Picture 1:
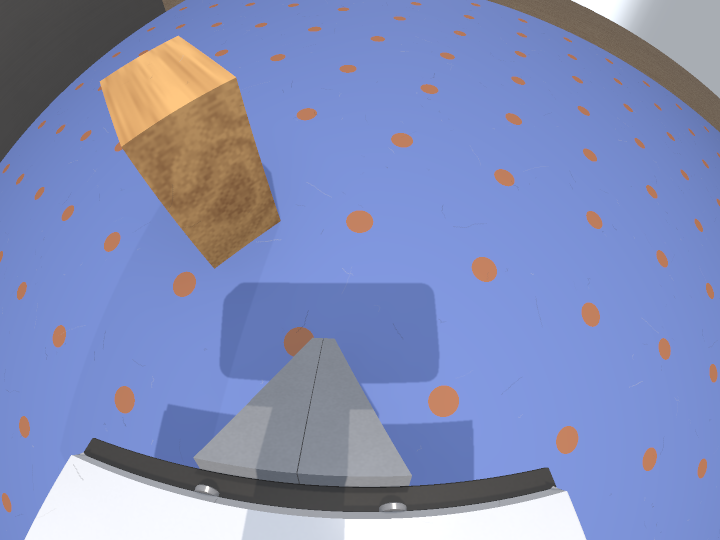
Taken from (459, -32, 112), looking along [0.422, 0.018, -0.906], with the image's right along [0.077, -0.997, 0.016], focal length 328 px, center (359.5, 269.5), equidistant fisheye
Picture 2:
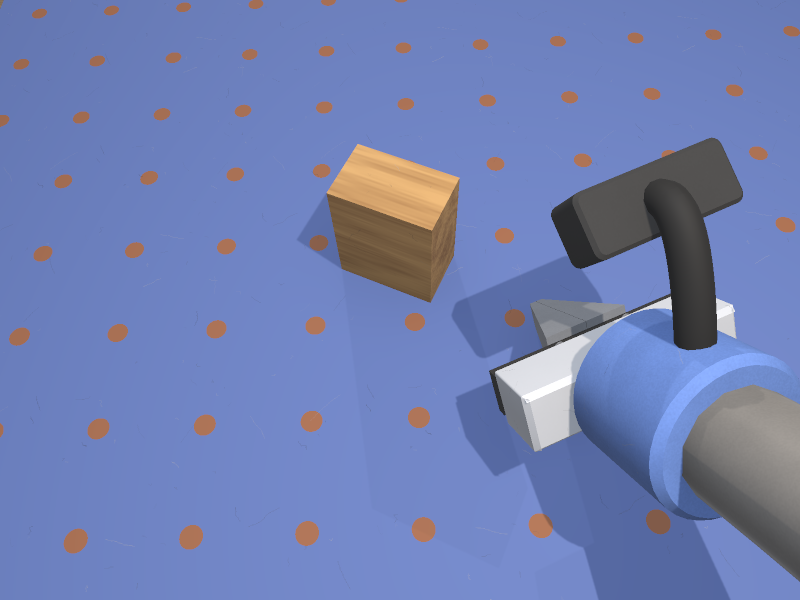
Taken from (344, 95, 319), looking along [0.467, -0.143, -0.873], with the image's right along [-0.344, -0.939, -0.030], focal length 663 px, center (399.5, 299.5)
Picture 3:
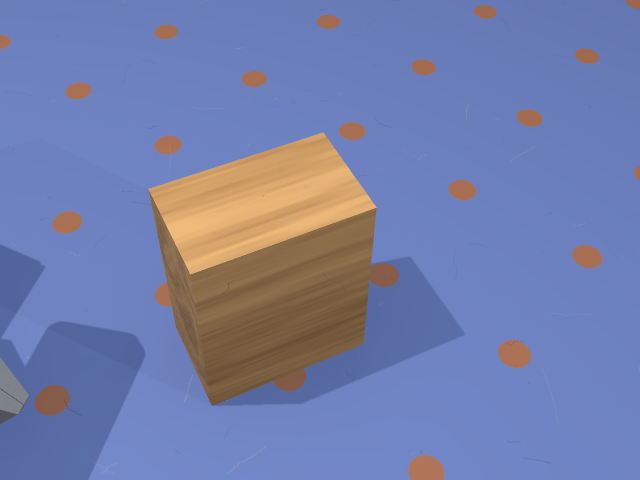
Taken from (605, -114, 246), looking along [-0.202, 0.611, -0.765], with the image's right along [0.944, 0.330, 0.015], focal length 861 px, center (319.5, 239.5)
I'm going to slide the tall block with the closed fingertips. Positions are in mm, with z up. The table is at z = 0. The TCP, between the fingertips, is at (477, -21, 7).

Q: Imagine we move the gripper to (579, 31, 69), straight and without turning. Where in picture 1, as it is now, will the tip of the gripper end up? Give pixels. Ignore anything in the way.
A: (215, 19)

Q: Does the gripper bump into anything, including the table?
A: Yes.

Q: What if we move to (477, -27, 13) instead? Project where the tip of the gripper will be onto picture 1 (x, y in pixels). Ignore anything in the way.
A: (341, 352)
